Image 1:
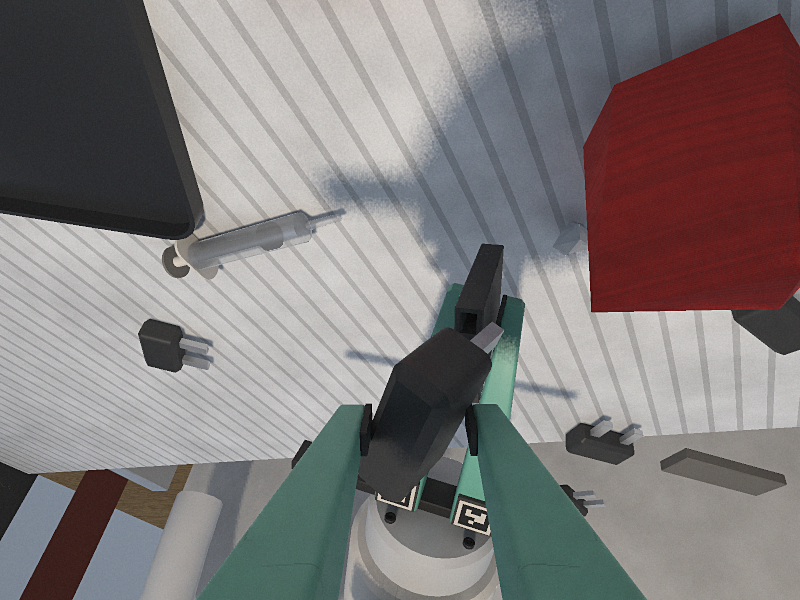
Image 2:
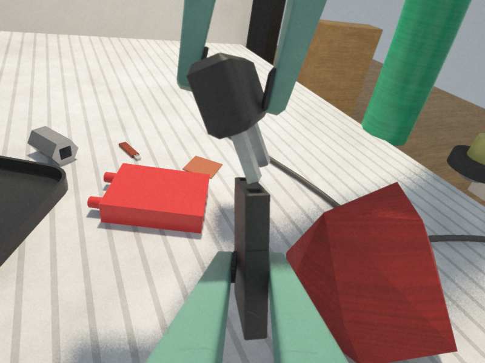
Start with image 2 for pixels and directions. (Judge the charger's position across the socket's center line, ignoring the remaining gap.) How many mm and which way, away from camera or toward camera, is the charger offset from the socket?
2.6 mm away from the camera.
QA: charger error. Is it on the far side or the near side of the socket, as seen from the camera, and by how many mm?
Far side, 2.6 mm
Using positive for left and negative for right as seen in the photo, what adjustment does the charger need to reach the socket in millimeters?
+3.9 mm
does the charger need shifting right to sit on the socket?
no
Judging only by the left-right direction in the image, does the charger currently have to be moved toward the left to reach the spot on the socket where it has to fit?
Yes
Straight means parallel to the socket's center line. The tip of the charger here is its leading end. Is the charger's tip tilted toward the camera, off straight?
No.
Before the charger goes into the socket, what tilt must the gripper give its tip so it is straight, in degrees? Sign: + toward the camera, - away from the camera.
+3.8°
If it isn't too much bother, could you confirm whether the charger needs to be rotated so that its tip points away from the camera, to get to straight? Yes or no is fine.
No
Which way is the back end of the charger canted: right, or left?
It's canted left.
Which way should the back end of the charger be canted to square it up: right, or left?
It should be canted right.
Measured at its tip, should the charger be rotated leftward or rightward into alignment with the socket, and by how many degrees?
Leftward, 19.8°
